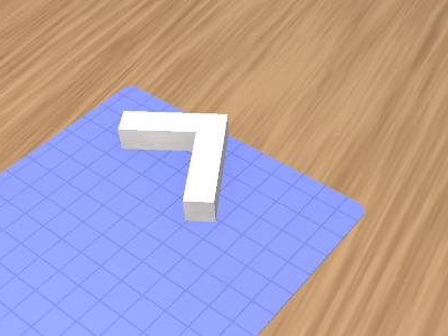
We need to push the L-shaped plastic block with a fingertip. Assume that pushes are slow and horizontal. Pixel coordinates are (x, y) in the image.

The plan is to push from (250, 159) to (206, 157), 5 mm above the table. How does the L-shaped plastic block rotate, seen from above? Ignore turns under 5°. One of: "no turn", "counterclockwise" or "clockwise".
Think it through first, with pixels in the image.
In the image, it goes mostly left.
The center of mass is at (188, 151). Projected to the push's height, it's at (189, 155).
The push's line passes through the center of mass.
Pushing left, through the center of mass, slides it with almost no turn.
Answer: no turn
